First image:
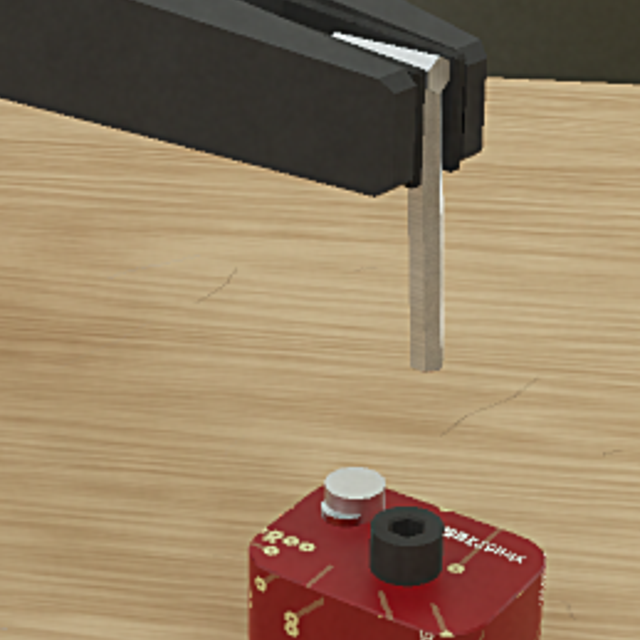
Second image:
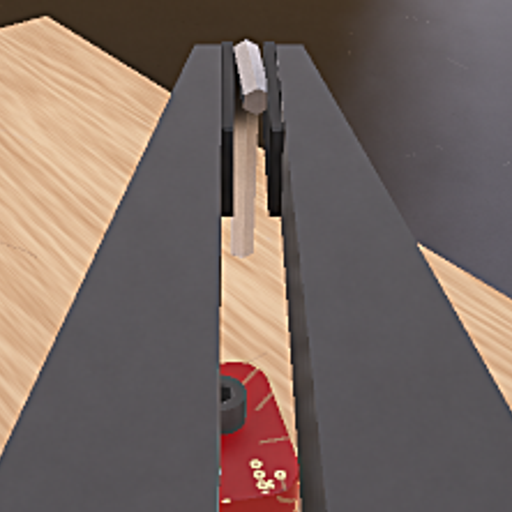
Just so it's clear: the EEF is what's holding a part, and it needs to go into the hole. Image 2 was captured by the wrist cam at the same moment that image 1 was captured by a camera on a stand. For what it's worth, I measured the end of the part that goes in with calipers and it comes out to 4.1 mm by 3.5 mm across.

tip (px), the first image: (427,365)
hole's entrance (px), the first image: (407,525)
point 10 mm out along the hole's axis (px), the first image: (410,455)
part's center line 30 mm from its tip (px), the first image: (424,112)
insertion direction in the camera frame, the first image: [0.03, 0.83, 0.56]
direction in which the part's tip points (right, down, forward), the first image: [0.08, 0.84, 0.54]
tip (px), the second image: (241,251)
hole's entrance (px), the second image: (219,392)
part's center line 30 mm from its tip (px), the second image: (246,87)
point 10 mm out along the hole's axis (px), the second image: (219,347)
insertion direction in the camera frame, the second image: [0.00, 0.91, 0.41]
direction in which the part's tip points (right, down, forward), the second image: [-0.02, 0.89, 0.46]
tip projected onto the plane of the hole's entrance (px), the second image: (240,371)
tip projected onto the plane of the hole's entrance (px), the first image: (419,554)
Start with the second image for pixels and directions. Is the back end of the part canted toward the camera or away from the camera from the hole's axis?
toward
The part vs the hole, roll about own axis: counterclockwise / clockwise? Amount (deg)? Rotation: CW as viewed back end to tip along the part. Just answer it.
clockwise, 7°
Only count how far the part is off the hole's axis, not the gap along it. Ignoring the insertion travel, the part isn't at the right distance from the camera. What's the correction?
Bring it closer to the camera.
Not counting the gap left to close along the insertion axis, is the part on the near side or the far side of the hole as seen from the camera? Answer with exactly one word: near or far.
far
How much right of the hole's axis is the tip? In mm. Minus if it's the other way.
3.5
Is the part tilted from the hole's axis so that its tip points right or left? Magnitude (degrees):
left, 1°
